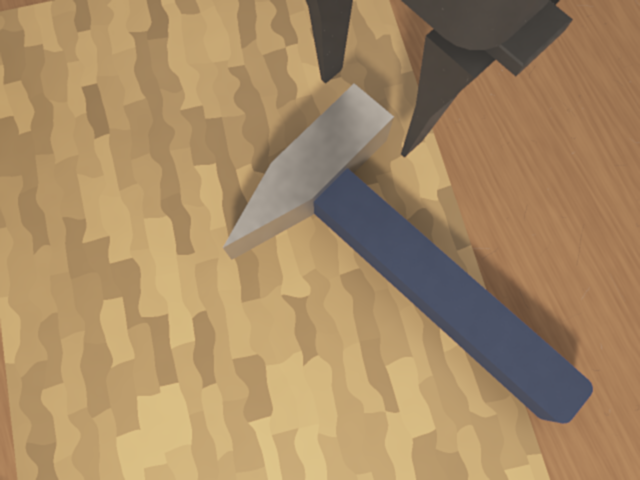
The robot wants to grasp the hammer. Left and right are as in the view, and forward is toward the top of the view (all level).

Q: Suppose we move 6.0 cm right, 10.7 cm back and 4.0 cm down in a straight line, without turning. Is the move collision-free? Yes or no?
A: No
